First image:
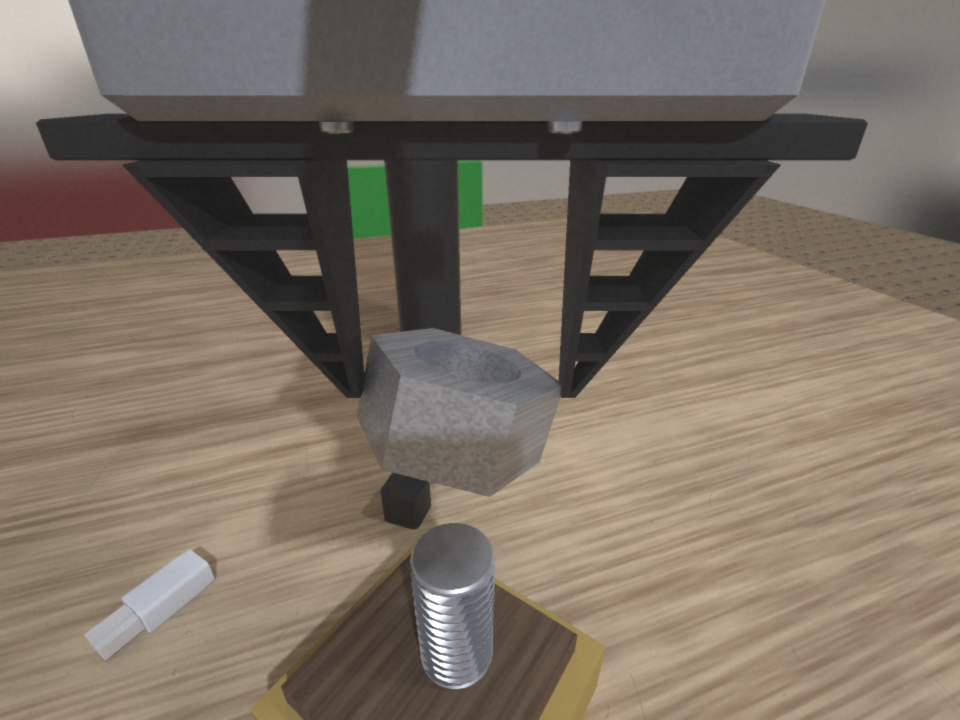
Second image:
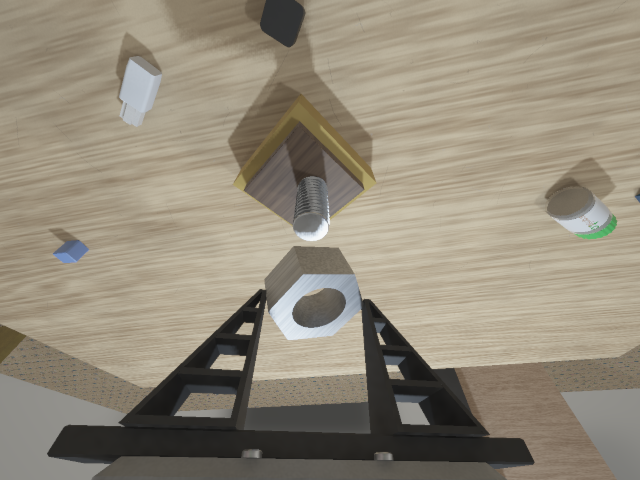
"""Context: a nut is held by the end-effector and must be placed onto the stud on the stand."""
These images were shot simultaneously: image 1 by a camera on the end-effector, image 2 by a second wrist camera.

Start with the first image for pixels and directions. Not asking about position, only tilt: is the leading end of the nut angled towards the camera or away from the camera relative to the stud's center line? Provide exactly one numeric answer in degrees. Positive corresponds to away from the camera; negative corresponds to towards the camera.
-11
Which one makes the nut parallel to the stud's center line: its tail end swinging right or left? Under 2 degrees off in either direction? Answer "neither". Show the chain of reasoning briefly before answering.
Leading end at (447, 440)
20 mm back along its center line: (467, 361)
If it were straight, that would be at (444, 367)
The difference has a component of 23.6 px right
At about 4.57 px/mm, that's 23.6 / 4.57 = 5.2 mm
Its tail end leans asin(5.2 / 20) = 15° that way, so its leading end points left
So: Left
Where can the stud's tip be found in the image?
(452, 554)
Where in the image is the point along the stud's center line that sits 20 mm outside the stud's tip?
(450, 501)
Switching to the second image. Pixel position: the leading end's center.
(308, 278)
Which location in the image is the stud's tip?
(310, 228)
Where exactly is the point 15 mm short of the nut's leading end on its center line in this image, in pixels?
(316, 299)
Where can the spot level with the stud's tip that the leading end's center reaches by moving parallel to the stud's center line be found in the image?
(311, 228)
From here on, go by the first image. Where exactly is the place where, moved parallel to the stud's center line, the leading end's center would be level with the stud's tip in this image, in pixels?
(452, 554)
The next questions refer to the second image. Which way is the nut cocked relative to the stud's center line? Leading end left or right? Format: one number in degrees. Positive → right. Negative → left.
-15
